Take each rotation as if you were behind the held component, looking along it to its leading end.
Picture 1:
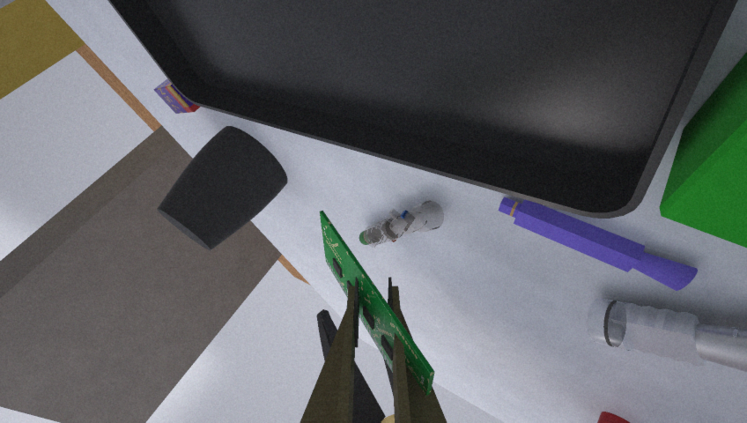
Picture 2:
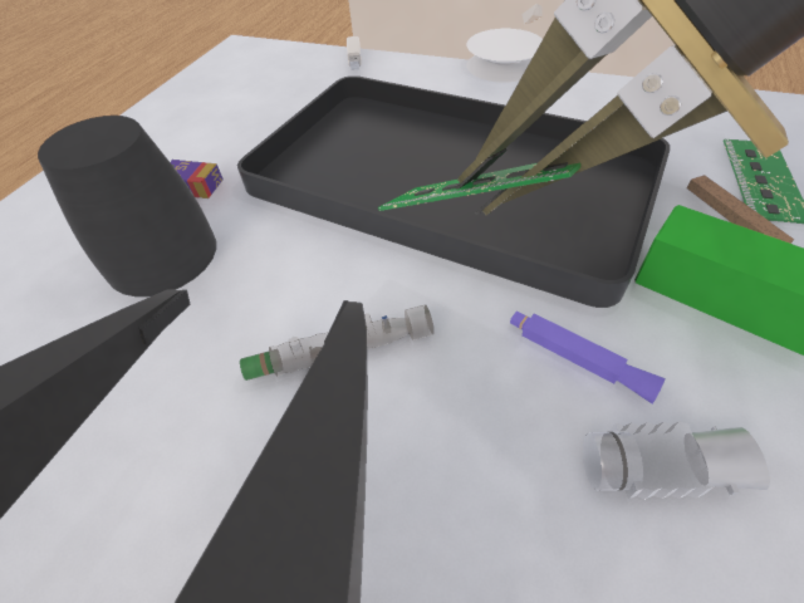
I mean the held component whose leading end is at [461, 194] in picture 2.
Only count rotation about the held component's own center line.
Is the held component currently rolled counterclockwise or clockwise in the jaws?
Counterclockwise
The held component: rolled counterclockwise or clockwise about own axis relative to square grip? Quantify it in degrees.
Counterclockwise, 28.7°
